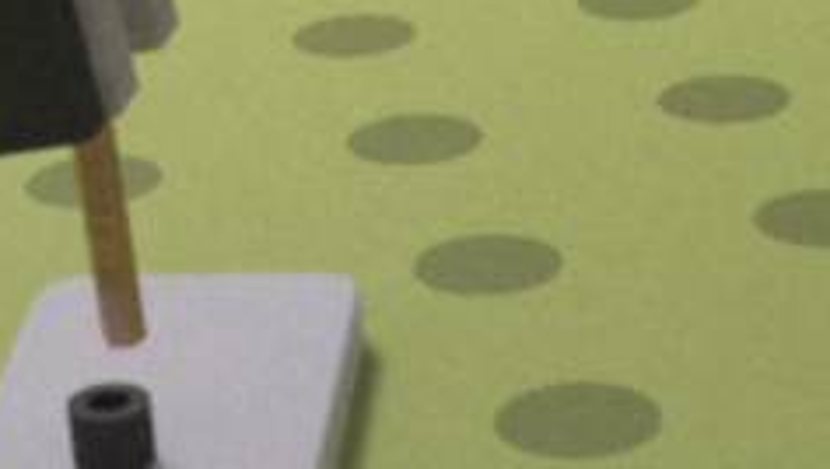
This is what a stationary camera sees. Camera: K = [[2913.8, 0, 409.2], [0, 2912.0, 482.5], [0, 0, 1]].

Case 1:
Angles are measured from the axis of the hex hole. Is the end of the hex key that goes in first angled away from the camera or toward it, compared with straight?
away
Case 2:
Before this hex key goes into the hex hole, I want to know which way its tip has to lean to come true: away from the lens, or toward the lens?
Toward the lens
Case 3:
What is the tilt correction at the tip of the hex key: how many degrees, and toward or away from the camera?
13° toward the camera
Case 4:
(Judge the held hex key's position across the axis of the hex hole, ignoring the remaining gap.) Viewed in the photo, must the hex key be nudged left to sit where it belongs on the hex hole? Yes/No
Yes
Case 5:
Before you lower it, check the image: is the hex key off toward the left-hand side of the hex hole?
No
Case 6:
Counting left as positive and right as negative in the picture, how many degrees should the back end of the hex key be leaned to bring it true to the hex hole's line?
-2°
